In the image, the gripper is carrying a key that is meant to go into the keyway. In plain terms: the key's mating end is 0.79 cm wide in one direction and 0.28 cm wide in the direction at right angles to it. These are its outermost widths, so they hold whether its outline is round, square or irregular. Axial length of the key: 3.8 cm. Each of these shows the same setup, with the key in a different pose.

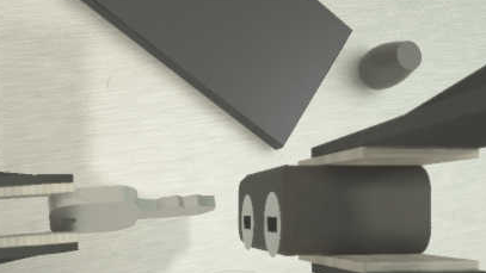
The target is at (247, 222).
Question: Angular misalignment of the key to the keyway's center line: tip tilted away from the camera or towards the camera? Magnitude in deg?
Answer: away, 5°

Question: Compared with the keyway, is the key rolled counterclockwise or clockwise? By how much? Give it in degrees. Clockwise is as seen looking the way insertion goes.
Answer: counterclockwise, 20°

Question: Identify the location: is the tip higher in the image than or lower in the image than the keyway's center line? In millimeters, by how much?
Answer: higher, 4.8 mm
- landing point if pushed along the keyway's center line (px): (254, 202)

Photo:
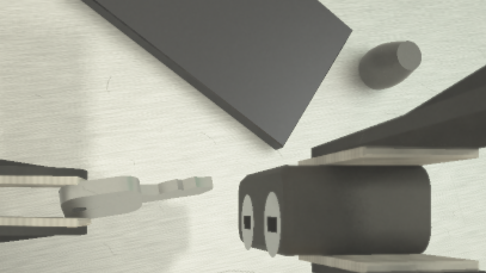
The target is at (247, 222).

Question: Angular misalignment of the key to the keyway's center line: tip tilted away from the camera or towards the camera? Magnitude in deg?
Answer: 0°

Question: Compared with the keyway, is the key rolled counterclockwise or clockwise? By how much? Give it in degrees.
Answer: counterclockwise, 16°

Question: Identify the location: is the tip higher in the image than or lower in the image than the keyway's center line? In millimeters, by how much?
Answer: higher, 10.0 mm
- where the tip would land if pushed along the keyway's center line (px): (243, 182)

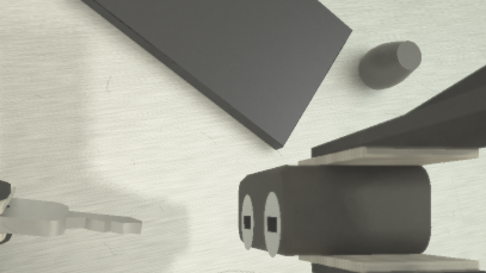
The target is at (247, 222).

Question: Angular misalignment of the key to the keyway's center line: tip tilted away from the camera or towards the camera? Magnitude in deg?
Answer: 0°

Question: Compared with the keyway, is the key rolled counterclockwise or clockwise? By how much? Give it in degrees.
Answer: clockwise, 14°

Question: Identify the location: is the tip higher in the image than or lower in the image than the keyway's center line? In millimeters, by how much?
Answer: lower, 1.0 mm
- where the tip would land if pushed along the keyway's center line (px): (245, 226)

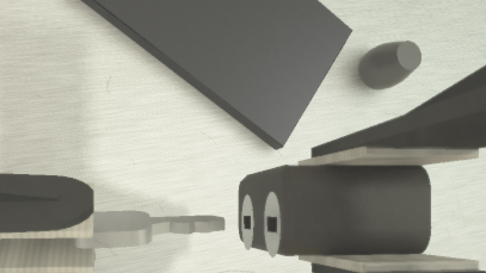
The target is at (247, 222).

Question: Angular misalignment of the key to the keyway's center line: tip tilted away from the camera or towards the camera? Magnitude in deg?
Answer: 0°

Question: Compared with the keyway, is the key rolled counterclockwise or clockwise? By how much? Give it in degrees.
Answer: clockwise, 14°

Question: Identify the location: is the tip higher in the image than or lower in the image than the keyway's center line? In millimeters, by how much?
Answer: lower, 0.2 mm
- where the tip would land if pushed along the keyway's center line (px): (246, 223)

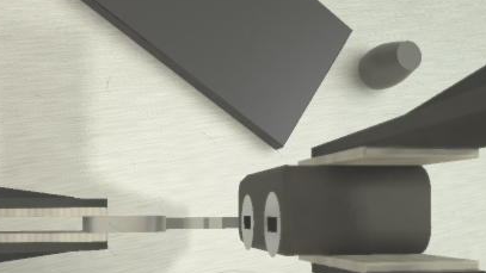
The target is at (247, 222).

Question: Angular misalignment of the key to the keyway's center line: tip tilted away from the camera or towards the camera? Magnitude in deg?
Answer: 0°

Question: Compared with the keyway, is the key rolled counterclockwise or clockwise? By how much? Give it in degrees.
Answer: 0°

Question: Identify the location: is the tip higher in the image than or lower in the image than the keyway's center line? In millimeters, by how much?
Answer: 0.0 mm
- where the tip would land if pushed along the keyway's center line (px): (247, 222)

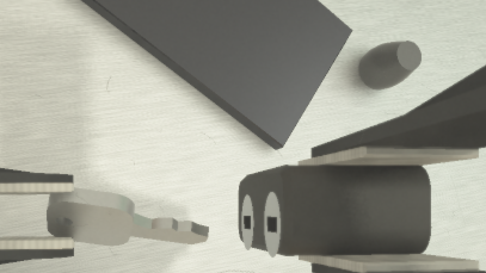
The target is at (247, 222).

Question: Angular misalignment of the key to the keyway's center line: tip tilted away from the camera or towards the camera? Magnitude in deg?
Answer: away, 1°

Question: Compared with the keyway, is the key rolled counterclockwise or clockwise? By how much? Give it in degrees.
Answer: counterclockwise, 29°

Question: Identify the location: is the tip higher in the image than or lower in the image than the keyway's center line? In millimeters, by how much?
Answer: lower, 2.8 mm
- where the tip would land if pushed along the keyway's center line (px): (251, 233)

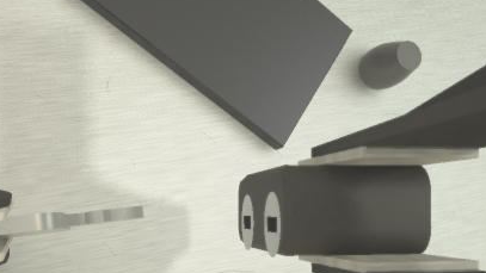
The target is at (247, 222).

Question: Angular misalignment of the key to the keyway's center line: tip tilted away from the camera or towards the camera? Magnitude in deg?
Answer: towards, 6°

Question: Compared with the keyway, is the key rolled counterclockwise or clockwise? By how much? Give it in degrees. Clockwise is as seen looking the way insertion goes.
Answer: counterclockwise, 4°

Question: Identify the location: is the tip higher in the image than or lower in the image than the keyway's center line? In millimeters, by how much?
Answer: higher, 2.8 mm
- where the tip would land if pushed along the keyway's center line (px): (251, 211)

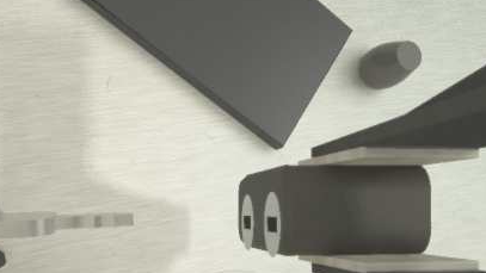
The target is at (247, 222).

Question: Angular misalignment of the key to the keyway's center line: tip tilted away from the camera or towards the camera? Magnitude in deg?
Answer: 0°

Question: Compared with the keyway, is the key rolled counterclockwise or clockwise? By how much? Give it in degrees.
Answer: clockwise, 6°

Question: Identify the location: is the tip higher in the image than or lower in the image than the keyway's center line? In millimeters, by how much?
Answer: higher, 1.1 mm
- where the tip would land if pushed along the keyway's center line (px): (249, 218)
